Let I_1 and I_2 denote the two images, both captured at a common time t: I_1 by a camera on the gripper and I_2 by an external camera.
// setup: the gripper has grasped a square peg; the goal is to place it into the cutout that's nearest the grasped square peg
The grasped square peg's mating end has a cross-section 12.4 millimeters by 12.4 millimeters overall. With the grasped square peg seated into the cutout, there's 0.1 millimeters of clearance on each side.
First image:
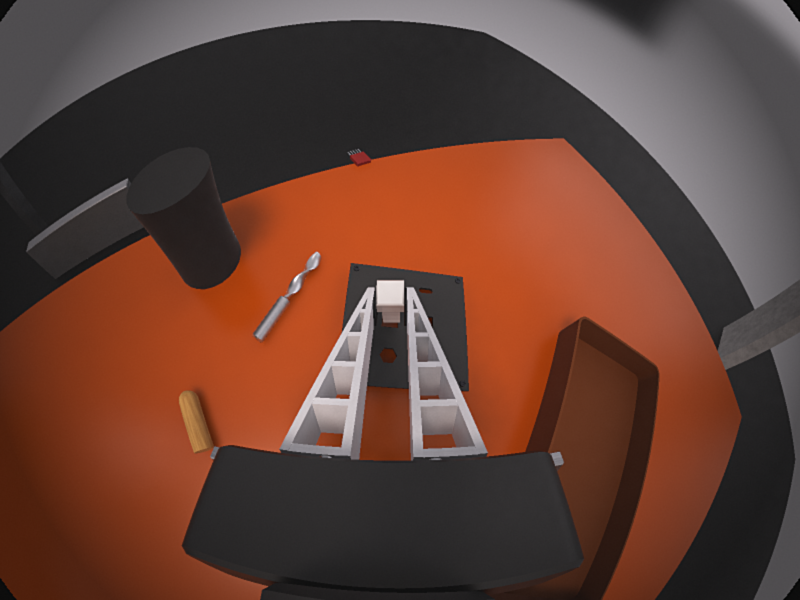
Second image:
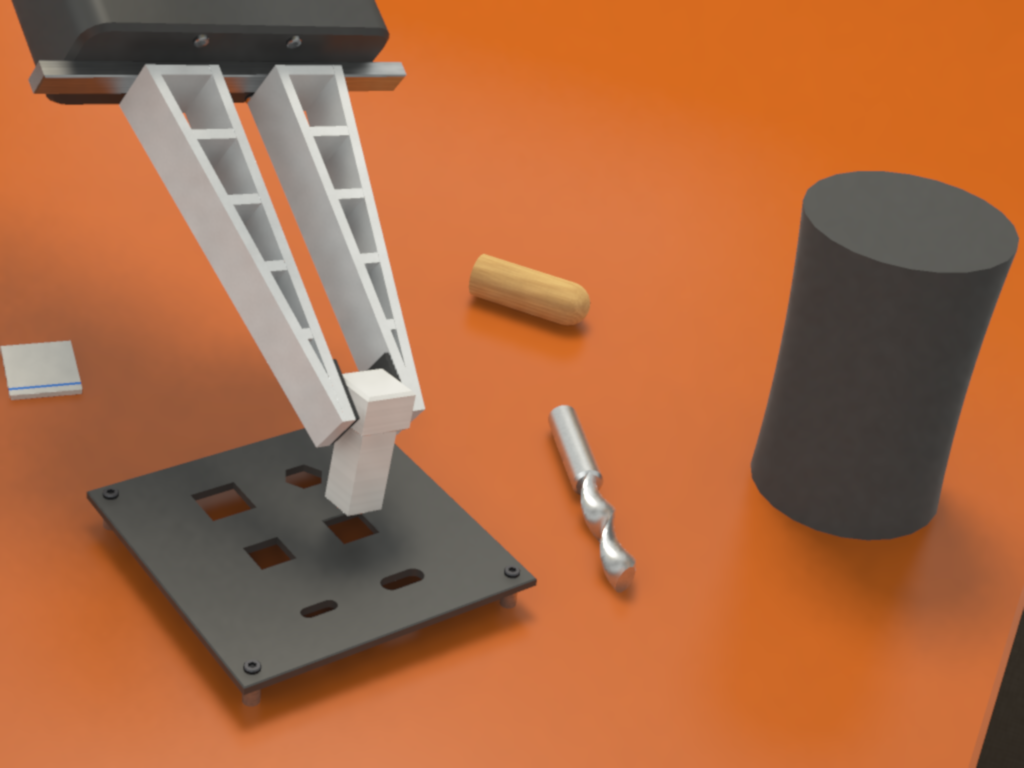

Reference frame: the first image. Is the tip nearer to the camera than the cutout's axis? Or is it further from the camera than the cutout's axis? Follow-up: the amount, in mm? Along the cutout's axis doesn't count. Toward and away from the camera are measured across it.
nearer, 0.1 mm

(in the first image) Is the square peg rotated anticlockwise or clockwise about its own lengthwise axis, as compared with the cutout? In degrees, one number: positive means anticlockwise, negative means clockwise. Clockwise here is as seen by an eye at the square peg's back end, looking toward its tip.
2

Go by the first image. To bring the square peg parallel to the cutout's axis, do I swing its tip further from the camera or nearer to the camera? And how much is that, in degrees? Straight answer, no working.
nearer, 6°

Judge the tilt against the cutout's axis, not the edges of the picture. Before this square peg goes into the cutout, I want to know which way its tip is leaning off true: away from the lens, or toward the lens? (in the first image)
Away from the lens

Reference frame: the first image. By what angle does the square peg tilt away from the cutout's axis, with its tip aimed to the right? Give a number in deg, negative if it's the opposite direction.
8

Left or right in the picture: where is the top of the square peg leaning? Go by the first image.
Left

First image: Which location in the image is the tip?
(391, 315)

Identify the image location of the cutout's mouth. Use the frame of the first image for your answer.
(390, 319)

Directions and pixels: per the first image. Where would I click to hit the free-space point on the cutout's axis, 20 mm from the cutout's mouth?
(394, 308)

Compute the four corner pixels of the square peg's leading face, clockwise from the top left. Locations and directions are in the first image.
(383, 307), (400, 307), (400, 322), (383, 322)

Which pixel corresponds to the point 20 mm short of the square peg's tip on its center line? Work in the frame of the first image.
(391, 304)

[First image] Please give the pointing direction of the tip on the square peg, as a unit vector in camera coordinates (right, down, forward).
[0.00, 0.40, 0.92]

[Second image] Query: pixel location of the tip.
(352, 503)

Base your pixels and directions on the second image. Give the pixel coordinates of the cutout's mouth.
(351, 526)

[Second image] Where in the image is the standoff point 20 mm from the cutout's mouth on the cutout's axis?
(355, 473)

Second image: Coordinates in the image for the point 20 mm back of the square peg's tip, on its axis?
(363, 445)

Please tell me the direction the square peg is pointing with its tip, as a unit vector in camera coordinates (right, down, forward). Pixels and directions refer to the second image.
[-0.20, 0.90, 0.39]

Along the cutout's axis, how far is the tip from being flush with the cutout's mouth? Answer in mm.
8.5 mm

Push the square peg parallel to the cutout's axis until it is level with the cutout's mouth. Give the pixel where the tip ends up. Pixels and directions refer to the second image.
(351, 526)

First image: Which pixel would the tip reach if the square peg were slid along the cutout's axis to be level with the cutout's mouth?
(390, 319)
